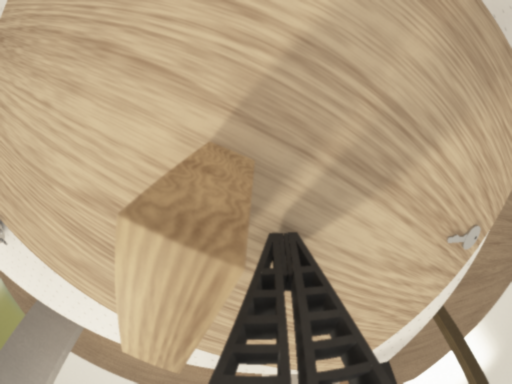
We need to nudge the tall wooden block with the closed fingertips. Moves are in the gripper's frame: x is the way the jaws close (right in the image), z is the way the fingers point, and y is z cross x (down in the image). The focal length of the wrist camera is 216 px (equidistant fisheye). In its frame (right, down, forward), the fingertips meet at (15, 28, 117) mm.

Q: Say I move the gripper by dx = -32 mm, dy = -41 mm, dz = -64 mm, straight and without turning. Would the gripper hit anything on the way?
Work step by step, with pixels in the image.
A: Path of the gripper's tip: (282, 242) to (173, 319)
Height above the table: 4 mm to 75 mm
After 28 mm, a finger hits the tall wooden block at (194, 349).
Answer: Yes.

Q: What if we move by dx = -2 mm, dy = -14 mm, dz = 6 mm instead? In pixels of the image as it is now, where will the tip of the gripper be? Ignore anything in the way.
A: (278, 215)

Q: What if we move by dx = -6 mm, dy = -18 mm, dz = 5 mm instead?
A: (270, 211)
